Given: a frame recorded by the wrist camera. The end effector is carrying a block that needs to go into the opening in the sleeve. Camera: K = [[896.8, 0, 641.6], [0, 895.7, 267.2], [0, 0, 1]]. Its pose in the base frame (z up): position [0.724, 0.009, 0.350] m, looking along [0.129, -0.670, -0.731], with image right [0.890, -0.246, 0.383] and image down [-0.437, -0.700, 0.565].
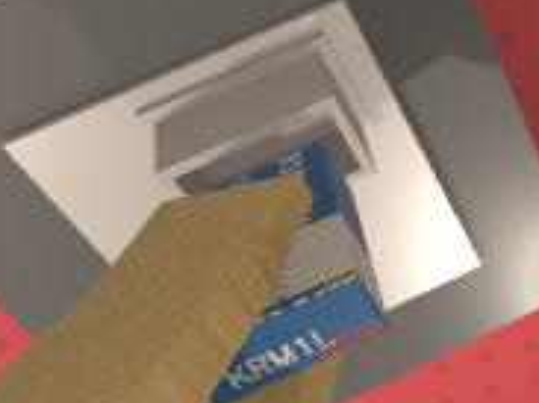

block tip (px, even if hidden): (265, 196)
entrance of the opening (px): (271, 173)
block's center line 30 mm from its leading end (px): (282, 323)
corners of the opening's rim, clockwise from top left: (172, 178), (327, 110), (362, 169), (216, 235)
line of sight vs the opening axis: 29.3 degrees
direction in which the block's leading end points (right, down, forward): [-0.38, -0.56, 0.73]
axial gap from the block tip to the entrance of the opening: 5.4 mm
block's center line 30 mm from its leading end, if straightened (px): (285, 323)
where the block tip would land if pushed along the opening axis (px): (262, 177)
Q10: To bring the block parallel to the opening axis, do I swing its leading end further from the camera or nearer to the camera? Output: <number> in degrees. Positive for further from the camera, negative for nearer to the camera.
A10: -0.1
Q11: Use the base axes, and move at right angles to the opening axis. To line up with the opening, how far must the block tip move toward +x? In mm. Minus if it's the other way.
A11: 1.3
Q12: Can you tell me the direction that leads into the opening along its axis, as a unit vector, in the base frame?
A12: [0.00, 0.00, -1.00]
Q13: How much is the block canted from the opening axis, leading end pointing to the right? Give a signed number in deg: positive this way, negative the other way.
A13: 0.4
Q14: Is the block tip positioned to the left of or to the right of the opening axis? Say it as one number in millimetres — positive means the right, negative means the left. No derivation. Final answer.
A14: -1.2
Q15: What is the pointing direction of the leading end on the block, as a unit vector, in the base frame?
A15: [0.01, -0.01, -1.00]
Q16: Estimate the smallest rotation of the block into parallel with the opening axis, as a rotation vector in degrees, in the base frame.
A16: [0, 0, 0]
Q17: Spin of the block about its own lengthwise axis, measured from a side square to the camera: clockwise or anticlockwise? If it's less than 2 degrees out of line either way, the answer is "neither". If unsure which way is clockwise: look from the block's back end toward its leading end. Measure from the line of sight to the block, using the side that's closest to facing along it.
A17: anticlockwise
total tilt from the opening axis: 0.4 degrees
